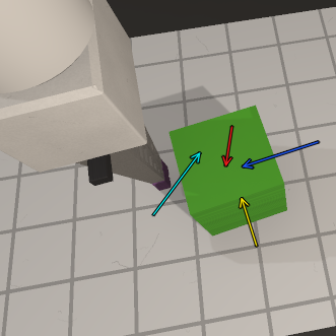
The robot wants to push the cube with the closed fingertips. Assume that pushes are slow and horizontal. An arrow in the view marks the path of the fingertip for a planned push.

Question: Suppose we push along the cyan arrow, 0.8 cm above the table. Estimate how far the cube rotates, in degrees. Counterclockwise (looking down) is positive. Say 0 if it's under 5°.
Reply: -24
